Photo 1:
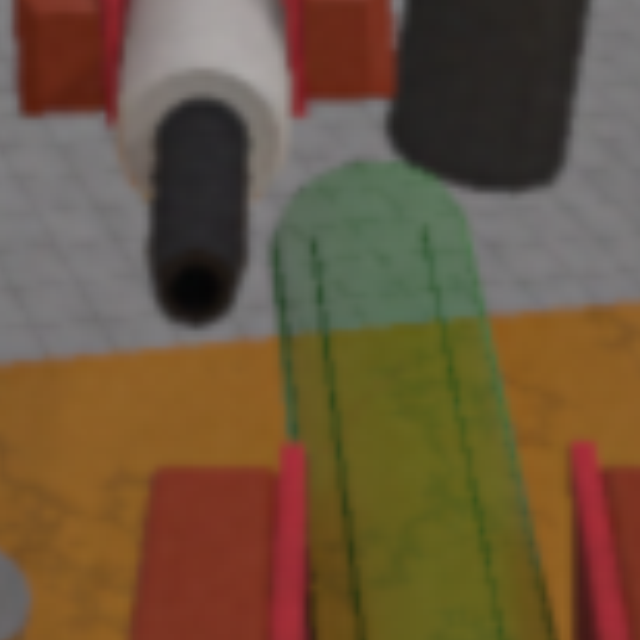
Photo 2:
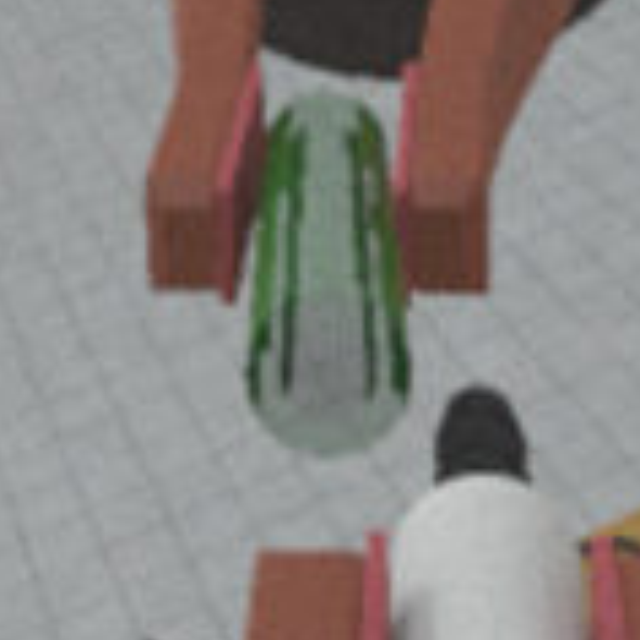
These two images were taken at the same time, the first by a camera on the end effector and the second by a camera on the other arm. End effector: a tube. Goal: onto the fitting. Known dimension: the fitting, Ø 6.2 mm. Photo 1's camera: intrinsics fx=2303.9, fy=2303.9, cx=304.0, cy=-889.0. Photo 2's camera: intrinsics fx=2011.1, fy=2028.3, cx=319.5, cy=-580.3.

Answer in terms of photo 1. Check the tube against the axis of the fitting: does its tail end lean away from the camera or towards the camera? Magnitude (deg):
away, 5°
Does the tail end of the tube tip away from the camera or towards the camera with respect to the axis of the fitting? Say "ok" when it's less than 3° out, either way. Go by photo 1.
away
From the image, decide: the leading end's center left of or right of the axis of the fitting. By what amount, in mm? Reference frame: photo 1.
right, 10.0 mm
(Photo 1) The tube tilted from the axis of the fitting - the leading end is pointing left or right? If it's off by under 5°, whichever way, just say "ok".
ok
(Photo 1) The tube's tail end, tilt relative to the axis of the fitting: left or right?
right
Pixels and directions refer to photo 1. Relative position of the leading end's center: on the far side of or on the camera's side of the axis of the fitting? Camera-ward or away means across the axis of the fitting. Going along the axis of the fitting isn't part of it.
camera's side
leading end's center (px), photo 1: (369, 245)
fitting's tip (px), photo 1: (195, 288)
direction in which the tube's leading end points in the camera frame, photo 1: [-0.08, -0.20, 0.98]
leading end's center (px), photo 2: (328, 374)
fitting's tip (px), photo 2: (479, 420)
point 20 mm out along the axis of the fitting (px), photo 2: (472, 276)
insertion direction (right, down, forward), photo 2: [-0.05, 0.06, -1.00]
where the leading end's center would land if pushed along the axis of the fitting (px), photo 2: (328, 380)
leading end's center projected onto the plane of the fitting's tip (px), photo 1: (368, 237)
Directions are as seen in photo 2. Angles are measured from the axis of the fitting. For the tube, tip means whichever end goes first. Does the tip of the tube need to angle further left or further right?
Further left
